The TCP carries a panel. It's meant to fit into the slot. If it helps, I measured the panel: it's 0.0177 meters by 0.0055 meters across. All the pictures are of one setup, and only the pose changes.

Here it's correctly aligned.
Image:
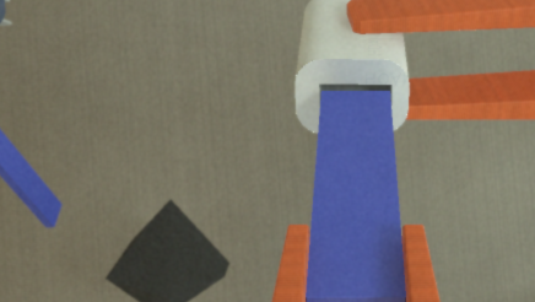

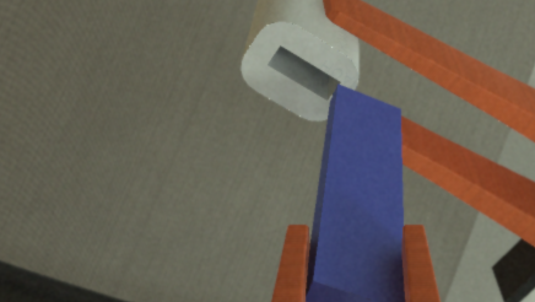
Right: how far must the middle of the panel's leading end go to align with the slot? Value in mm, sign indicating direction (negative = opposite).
-16.4

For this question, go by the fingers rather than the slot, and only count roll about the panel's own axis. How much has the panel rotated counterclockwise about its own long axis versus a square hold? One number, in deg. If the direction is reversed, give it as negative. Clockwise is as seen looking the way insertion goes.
-23

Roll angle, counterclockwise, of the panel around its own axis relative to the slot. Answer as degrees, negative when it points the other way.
11

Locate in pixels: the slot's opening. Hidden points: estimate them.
(304, 73)

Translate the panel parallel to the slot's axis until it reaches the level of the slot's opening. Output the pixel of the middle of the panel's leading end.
(365, 89)

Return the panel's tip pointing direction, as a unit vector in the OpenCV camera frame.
[0.03, -0.55, 0.83]
